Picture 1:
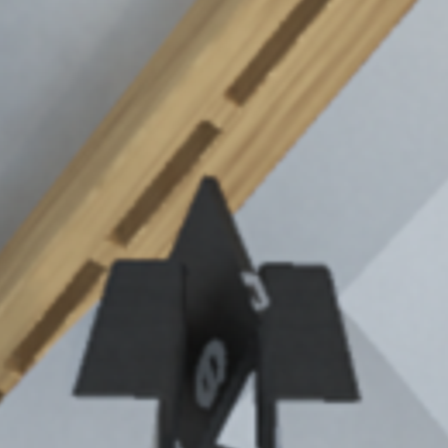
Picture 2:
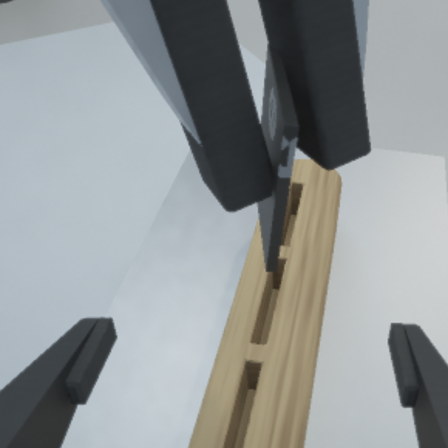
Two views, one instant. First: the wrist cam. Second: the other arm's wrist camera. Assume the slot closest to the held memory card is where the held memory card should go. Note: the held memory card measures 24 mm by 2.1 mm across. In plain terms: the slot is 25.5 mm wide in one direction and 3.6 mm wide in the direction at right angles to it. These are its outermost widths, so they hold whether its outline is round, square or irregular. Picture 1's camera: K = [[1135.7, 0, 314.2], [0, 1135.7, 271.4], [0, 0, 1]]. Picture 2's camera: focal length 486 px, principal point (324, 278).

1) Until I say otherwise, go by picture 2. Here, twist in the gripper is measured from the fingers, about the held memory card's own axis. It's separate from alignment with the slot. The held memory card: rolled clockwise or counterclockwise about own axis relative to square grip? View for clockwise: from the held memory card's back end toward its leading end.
Clockwise

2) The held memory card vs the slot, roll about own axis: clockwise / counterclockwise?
Counterclockwise

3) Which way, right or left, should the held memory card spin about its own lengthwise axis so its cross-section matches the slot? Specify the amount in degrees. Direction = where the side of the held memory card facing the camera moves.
Left, 16.8°

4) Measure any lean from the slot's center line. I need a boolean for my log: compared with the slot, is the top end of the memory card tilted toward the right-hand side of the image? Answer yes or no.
yes

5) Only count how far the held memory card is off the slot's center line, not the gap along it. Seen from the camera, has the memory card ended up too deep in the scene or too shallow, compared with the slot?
Too deep

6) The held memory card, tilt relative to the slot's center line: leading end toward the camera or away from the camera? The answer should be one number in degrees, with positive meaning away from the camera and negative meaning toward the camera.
0.7
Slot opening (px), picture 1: (163, 186)
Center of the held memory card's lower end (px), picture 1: (179, 246)
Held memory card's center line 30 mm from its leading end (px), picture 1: (226, 389)
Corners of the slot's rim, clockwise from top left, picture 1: (203, 119), (222, 131), (124, 250), (105, 239)
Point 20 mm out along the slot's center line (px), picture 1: (175, 255)
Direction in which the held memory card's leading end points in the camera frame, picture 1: [-0.28, -0.59, 0.76]
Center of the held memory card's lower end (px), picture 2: (265, 227)
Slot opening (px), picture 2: (269, 297)
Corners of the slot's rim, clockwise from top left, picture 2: (272, 257), (286, 258), (266, 344), (249, 342)
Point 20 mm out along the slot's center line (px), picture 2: (267, 237)
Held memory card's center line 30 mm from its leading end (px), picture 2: (280, 91)
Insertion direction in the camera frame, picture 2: [-0.06, 0.64, 0.76]
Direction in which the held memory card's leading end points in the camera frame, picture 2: [-0.17, 0.64, 0.75]
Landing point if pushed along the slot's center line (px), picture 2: (267, 291)
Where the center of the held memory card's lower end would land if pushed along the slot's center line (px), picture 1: (166, 175)
